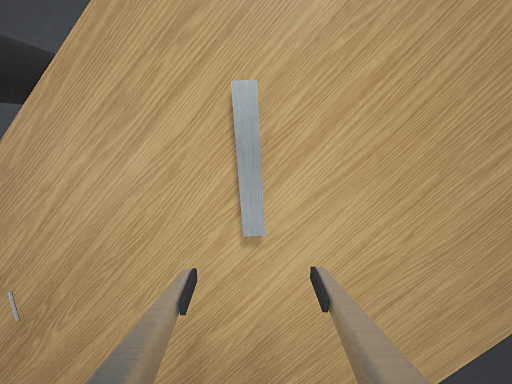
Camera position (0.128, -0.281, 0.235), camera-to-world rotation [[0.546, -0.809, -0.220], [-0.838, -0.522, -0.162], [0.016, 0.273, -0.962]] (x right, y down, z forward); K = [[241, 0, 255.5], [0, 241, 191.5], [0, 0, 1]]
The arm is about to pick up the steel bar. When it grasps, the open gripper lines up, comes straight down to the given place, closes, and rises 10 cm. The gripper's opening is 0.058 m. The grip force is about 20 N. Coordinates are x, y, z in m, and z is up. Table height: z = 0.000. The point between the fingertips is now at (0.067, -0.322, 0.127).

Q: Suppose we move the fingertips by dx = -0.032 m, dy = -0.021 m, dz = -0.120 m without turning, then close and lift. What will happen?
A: The fingers miss it, and close on air.

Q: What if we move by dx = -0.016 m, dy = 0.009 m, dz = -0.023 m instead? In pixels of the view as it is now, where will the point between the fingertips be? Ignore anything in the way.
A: (227, 263)

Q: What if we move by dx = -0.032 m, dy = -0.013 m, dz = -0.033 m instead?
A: (244, 287)
